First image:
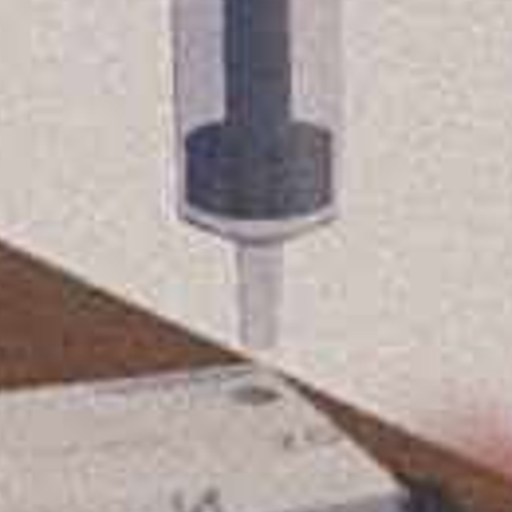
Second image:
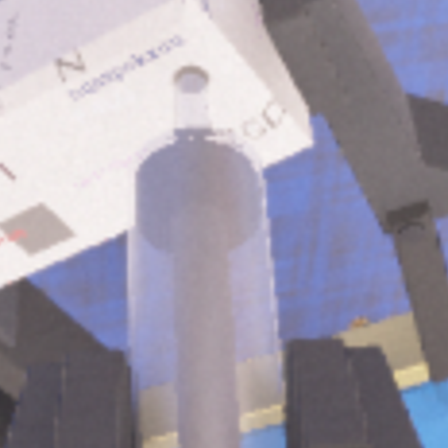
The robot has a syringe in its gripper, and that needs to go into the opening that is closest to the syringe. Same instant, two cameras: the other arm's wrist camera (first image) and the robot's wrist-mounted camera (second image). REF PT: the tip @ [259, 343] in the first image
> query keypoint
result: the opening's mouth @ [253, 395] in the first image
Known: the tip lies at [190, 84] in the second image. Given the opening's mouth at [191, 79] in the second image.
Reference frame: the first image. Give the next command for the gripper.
Tilt the syringe's tail end 5° away from the camera, pivoting on its tip. Shift the syringe 1 mm left and 3 mm towards the camera. Then push it straight in.
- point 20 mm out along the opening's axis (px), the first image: [254, 191]
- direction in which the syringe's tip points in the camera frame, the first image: [0.06, 0.97, 0.25]
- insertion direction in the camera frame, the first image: [0.04, 0.98, 0.17]
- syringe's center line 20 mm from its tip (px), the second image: [197, 215]
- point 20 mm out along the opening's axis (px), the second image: [195, 196]
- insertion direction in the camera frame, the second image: [-0.02, -0.63, 0.77]
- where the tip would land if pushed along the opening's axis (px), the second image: [189, 61]
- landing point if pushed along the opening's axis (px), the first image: [259, 384]
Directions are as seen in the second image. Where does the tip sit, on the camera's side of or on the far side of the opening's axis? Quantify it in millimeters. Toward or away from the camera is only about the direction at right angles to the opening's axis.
3 mm to the camera's side
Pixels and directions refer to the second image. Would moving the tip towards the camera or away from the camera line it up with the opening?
away
